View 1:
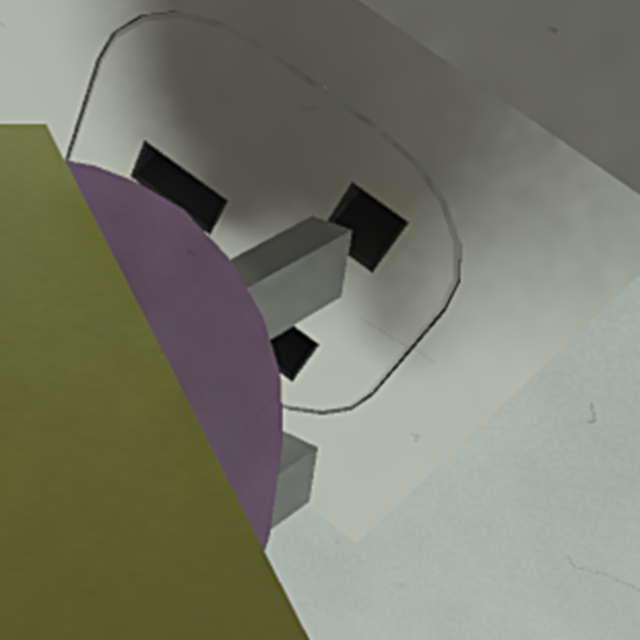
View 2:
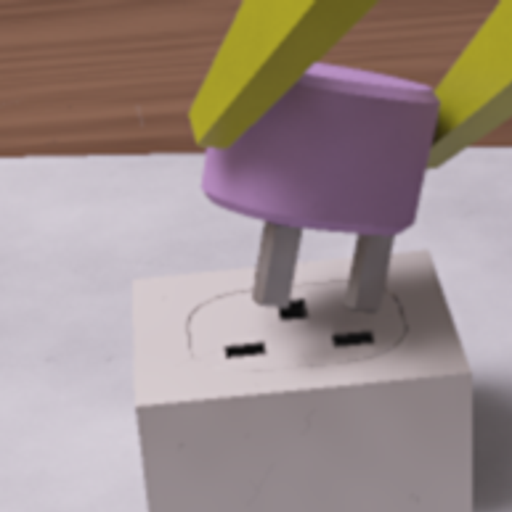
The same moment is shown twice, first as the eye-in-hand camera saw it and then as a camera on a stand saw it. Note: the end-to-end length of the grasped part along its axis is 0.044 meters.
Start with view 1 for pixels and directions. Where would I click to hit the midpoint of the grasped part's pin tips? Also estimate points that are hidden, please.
(230, 327)
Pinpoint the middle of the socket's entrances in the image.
(239, 233)
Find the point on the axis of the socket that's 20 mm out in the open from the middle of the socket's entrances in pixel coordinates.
(120, 369)
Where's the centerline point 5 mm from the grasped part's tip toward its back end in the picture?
(196, 346)
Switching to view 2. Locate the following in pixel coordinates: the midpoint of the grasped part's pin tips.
(290, 296)
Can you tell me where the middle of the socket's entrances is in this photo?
(295, 324)
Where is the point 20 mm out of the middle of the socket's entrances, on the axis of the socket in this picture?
(289, 233)
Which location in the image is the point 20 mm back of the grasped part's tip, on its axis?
(309, 196)
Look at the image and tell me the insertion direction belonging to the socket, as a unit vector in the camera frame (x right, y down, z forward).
[0.10, 0.79, 0.60]
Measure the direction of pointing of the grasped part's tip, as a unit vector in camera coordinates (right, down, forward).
[-0.16, 0.90, 0.40]
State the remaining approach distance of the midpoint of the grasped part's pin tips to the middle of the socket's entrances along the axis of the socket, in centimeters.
0.88 cm
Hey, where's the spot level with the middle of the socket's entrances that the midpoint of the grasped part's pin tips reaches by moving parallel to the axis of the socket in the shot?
(293, 335)
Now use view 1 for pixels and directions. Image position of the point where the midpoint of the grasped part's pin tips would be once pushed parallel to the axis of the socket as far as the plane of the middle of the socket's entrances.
(279, 269)
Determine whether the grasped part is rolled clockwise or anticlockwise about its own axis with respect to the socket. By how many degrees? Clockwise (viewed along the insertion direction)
27° anticlockwise
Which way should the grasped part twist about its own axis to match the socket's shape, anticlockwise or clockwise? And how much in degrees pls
27° clockwise
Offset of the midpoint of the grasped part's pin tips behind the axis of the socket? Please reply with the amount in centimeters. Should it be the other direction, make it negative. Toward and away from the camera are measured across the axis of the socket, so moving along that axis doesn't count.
0.02
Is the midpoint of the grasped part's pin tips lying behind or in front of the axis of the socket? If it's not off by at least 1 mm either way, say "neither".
neither
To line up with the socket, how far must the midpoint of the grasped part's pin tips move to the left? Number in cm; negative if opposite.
0.52
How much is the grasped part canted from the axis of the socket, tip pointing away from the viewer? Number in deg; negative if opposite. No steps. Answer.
14
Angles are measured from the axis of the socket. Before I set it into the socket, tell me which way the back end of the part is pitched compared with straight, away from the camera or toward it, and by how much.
Toward the camera by 14°
